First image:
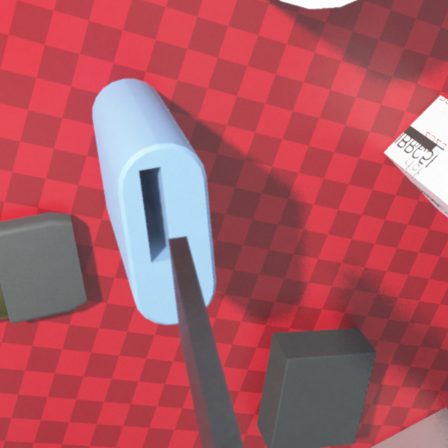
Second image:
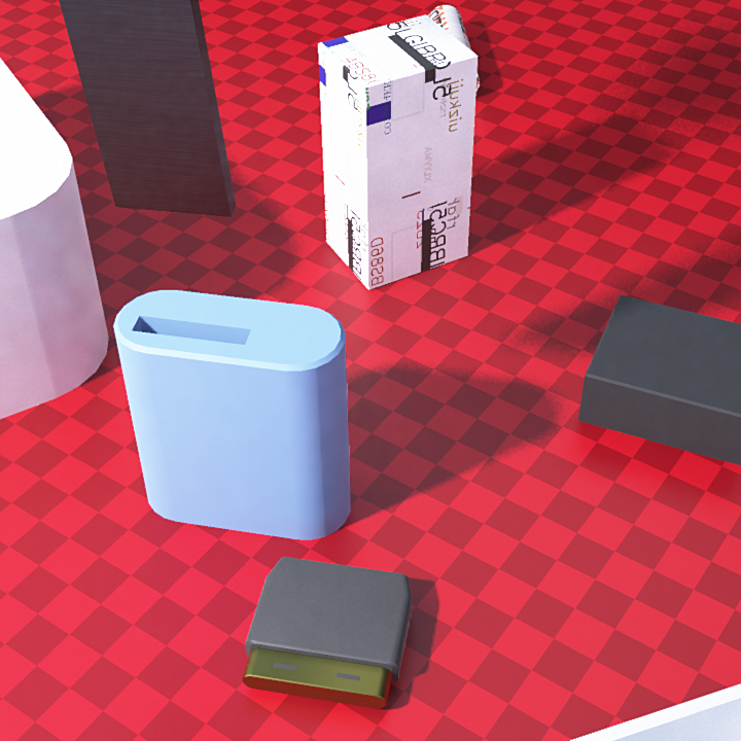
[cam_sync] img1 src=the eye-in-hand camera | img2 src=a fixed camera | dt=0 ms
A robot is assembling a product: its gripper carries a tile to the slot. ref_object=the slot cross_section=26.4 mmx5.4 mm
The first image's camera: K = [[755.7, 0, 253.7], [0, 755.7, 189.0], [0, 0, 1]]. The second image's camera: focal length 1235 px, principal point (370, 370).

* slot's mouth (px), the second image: (191, 330)
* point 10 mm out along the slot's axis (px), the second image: (186, 295)
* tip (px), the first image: (183, 288)
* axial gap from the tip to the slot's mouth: 3.39 cm
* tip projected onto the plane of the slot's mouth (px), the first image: (154, 218)
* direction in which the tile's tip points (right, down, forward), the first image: [-0.20, -0.39, 0.90]
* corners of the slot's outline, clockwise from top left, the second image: (139, 315), (251, 329), (244, 345), (131, 330)
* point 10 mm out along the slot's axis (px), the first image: (163, 234)
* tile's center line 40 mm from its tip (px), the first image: (211, 411)
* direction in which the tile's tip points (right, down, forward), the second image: [0.06, 0.68, 0.73]
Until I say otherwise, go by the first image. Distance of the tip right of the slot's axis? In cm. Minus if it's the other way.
-0.06
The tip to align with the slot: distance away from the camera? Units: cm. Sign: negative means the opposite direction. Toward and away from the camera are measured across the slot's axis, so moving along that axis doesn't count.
-0.05
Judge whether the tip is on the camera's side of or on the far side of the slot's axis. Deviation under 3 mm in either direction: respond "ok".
ok
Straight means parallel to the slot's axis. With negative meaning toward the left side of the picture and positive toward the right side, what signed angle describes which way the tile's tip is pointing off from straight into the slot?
+5°
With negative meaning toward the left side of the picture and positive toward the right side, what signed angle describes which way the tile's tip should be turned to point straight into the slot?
-5°
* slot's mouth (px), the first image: (155, 216)
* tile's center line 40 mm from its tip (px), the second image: (136, 36)
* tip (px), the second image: (175, 206)
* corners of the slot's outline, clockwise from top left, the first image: (138, 170), (160, 166), (171, 259), (151, 263)
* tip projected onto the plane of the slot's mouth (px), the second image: (193, 331)
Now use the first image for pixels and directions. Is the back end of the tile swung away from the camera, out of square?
No
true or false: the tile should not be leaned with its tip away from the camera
true
